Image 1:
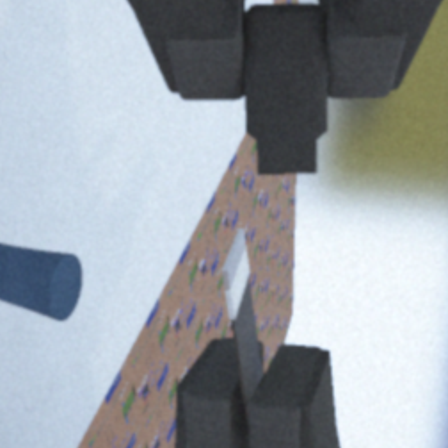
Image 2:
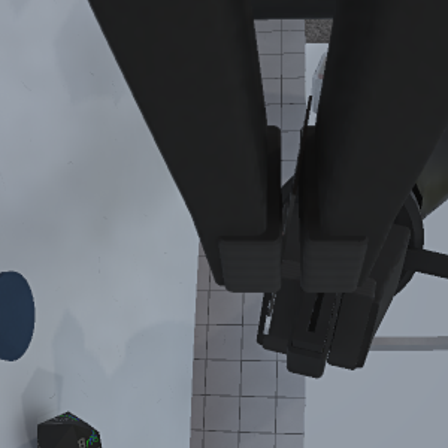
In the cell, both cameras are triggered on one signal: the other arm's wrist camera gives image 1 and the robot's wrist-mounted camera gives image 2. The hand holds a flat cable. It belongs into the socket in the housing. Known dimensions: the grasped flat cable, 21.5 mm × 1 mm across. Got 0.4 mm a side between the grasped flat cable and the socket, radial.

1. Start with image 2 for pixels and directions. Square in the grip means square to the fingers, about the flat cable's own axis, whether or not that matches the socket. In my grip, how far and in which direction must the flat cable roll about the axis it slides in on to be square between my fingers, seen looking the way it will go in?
9° counterclockwise
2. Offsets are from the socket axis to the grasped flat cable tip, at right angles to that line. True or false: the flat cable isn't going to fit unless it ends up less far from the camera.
False
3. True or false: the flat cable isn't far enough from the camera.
True
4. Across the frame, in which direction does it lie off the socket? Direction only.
left
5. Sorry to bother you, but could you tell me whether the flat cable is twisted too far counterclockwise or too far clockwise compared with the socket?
Counterclockwise
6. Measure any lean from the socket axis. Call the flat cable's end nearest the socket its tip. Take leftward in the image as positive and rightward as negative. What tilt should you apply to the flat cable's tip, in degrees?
-6°
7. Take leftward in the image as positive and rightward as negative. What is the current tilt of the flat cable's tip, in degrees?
6°
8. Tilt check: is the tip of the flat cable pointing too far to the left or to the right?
left
